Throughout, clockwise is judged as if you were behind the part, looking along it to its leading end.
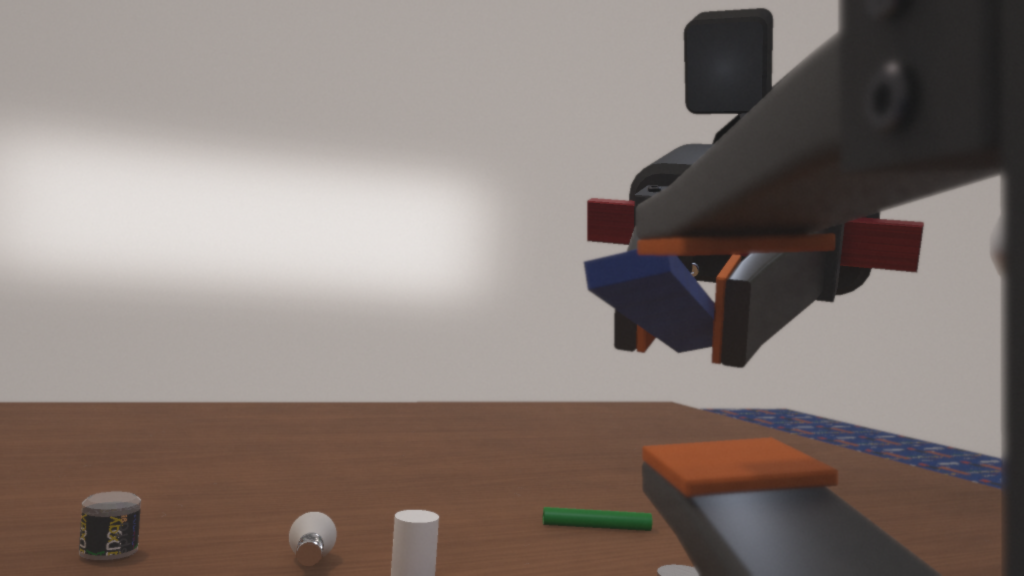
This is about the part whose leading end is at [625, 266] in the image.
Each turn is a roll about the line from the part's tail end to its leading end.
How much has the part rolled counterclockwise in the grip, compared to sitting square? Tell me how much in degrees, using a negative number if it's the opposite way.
-19

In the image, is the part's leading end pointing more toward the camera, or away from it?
toward

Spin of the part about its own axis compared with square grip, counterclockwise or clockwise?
clockwise
